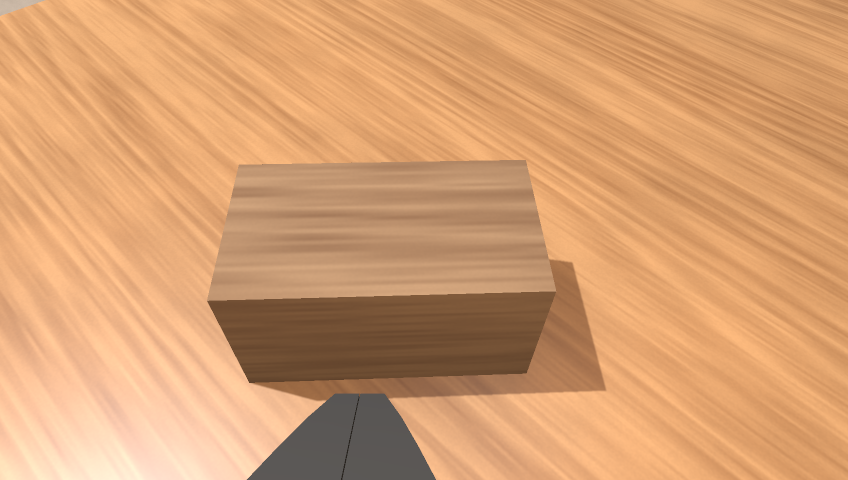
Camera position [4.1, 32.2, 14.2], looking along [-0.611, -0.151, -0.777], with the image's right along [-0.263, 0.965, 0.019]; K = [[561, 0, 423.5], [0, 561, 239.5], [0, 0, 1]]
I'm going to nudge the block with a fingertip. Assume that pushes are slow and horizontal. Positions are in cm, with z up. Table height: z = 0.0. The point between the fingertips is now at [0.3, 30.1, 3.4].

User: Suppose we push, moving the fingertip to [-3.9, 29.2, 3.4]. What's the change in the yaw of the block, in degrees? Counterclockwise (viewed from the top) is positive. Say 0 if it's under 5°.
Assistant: 0

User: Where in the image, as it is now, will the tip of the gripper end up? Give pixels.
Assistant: [383, 249]

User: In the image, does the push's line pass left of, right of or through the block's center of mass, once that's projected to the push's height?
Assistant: Through it

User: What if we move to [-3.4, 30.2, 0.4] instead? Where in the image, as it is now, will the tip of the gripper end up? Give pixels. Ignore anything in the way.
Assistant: [416, 339]
